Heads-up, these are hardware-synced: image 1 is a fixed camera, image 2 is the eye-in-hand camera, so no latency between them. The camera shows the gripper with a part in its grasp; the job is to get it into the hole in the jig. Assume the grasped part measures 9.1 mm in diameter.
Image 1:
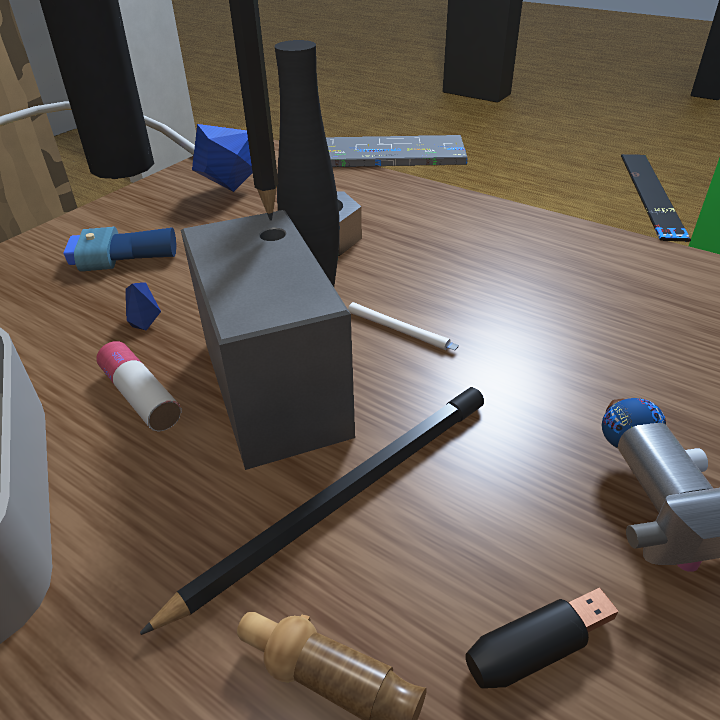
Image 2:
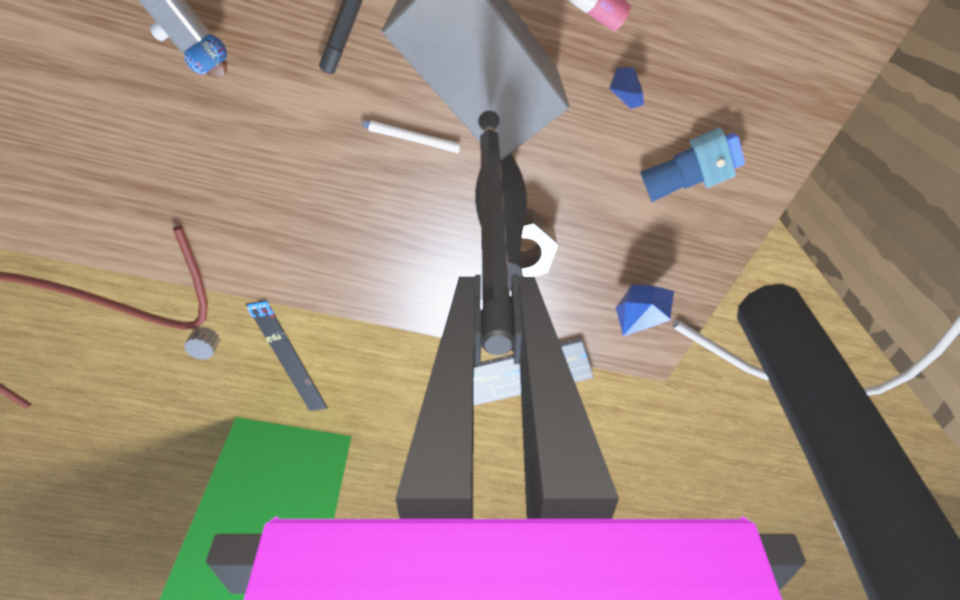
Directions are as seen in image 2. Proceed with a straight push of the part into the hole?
Yes. It's lined up and straight, so guide it straight in.
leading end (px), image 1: (270, 220)
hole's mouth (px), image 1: (272, 234)
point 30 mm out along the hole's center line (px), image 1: (263, 159)
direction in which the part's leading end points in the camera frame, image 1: [0.02, 0.77, 0.64]
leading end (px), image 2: (489, 126)
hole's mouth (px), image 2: (488, 121)
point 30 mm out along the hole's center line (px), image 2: (489, 147)
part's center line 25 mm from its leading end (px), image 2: (490, 149)
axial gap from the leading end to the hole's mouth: 6.1 mm
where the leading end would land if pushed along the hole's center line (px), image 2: (489, 121)
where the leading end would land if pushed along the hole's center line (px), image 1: (272, 234)

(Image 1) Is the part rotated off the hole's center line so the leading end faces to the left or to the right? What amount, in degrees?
0°

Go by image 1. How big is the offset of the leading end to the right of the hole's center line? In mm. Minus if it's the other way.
0.0
